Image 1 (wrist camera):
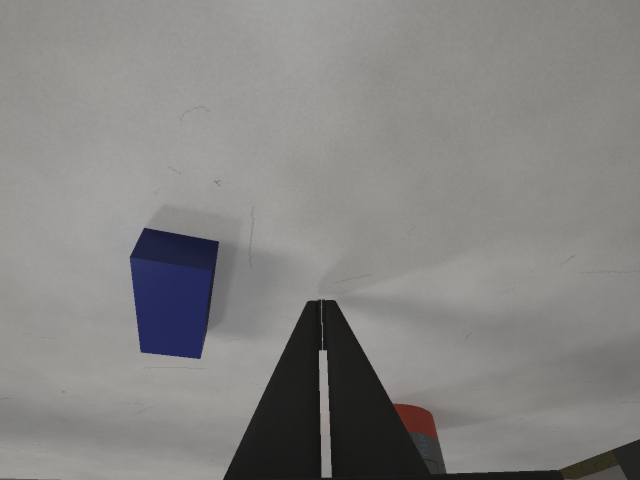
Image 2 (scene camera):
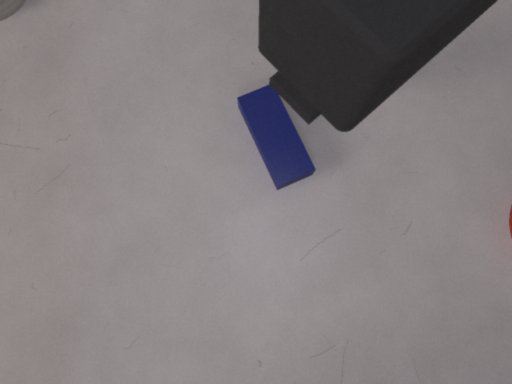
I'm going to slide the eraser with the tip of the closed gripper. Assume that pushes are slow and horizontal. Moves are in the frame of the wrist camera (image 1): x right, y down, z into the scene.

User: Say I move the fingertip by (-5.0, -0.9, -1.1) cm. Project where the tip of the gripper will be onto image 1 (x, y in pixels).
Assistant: (171, 282)

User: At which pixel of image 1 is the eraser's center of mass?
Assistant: (176, 302)

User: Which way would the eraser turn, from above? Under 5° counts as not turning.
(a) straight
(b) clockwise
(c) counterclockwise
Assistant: c

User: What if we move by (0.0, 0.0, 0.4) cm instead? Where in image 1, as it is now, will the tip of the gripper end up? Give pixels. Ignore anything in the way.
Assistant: (321, 302)

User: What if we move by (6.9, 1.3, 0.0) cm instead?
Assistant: (512, 340)
